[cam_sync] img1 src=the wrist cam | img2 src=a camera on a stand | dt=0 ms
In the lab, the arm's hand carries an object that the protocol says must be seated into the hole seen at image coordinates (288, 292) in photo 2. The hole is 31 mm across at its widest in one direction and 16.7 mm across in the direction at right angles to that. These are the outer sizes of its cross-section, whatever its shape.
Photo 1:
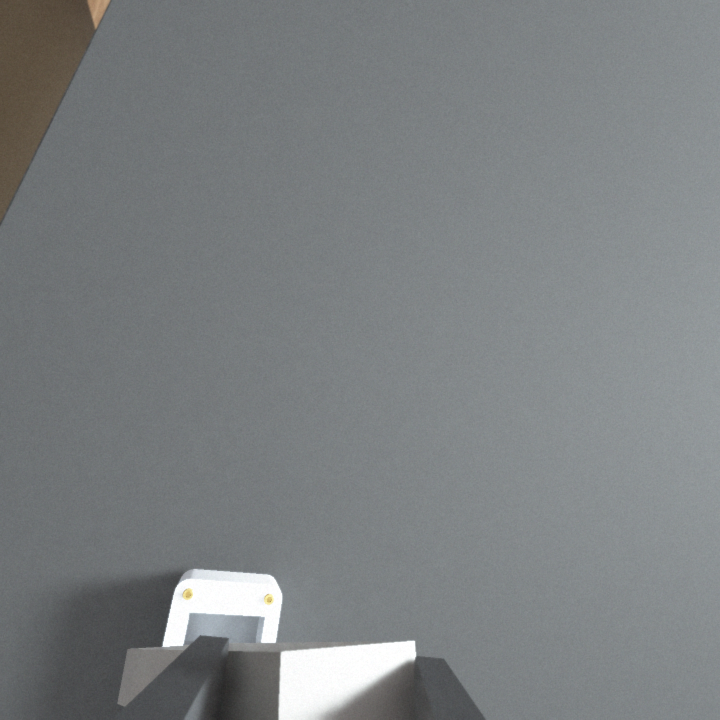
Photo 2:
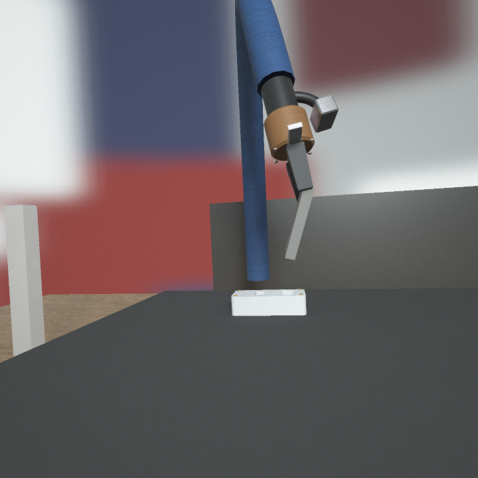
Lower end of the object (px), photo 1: [171, 671]
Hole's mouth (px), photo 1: [223, 637]
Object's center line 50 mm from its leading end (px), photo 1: [239, 679]
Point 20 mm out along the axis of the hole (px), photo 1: [223, 654]
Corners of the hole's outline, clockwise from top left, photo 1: [188, 612], [265, 616], [258, 662], [178, 659]
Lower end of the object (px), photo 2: [289, 254]
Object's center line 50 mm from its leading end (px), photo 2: [299, 219]
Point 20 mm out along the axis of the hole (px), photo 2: [288, 277]
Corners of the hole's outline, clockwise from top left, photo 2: [282, 290], [295, 290], [295, 294], [281, 295]
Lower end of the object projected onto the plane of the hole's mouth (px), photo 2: [291, 290]
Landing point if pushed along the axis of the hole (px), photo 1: [184, 625]

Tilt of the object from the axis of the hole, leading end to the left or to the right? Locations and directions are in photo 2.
Left

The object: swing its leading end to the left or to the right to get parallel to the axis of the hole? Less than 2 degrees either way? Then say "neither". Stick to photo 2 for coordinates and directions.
Right

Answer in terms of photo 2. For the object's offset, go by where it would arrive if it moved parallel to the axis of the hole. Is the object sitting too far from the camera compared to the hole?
Yes

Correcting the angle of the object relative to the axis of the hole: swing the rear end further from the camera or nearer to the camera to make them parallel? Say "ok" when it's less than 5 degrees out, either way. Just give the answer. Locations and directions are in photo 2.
Further

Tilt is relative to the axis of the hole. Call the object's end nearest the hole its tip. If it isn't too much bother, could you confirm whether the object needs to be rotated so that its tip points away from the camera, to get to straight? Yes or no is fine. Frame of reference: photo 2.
No

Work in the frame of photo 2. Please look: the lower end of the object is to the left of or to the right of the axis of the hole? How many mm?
Right, 3.6 mm

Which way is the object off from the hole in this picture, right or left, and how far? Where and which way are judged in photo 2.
Right, 3.6 mm

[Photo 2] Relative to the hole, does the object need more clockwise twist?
Yes.

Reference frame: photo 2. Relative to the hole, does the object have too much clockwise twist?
No.
